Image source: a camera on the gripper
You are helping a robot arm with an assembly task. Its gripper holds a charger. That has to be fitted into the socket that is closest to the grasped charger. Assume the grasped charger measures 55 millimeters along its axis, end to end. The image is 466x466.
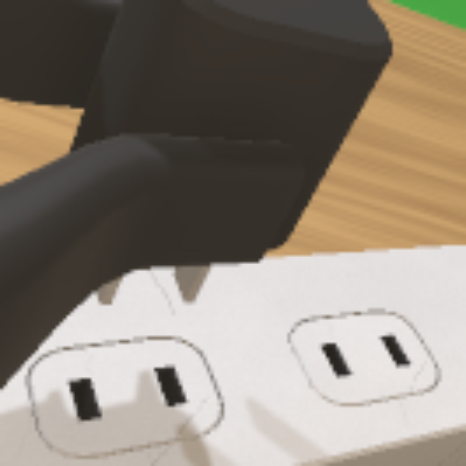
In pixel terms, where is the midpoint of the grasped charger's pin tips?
[142, 290]
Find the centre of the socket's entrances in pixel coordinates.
[129, 392]
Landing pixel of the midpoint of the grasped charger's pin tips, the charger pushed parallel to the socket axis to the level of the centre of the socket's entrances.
[129, 350]
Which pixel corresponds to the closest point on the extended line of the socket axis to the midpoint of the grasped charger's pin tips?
[143, 332]
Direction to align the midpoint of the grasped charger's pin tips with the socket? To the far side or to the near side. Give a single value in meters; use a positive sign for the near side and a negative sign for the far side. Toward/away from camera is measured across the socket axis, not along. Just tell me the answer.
0.009
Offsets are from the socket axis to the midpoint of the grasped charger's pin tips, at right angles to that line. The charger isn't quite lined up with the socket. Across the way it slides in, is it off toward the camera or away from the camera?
away
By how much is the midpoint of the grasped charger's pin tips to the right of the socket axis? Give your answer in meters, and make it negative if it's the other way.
-0.001
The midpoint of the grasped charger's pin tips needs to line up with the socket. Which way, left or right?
Right
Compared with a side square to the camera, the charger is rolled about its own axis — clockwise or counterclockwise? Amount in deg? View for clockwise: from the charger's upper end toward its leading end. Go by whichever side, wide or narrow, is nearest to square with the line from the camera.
Counterclockwise, 31°
